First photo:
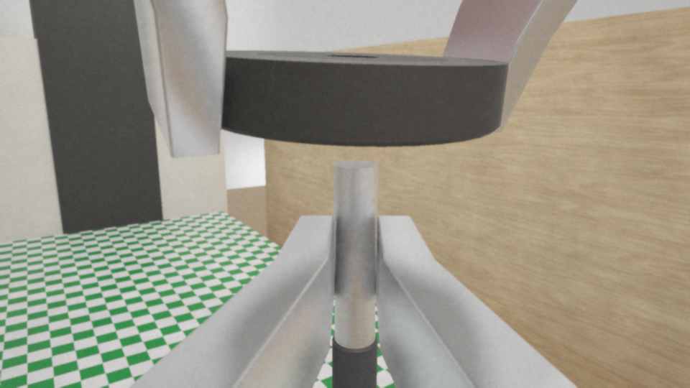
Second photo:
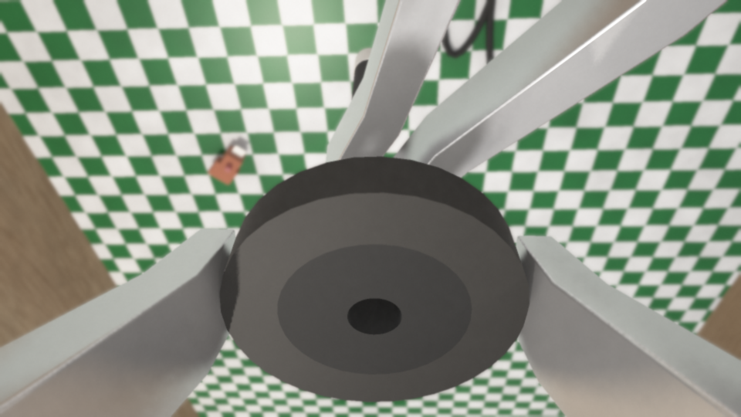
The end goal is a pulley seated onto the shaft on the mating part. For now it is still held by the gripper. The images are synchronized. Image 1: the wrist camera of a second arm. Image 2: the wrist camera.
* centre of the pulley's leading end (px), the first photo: x=350, y=116
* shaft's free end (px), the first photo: x=355, y=164
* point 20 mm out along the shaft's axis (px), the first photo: x=356, y=67
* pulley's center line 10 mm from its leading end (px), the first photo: x=352, y=64
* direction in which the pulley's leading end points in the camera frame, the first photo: [-0.03, 0.95, 0.32]
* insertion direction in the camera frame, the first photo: [0.00, 0.97, 0.24]
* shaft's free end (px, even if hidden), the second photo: x=359, y=247
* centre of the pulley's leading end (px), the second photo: x=374, y=273
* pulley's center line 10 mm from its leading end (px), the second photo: x=374, y=311
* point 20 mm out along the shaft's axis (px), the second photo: x=355, y=322
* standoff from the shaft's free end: 0.0106 m
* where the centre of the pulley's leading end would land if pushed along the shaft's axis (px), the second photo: x=375, y=236
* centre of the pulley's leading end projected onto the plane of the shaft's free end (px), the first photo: x=350, y=168
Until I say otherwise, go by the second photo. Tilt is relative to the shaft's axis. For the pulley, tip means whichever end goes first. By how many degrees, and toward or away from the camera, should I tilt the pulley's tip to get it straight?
5 degrees, toward the camera.
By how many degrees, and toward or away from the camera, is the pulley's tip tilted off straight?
5 degrees, away from the camera.
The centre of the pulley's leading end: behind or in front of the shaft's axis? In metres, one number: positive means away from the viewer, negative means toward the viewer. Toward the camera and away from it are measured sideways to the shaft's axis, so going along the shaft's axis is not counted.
-0.0036
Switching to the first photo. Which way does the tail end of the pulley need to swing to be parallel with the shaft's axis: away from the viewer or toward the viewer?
away
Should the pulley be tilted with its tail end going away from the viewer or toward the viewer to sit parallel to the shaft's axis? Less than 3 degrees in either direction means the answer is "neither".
away
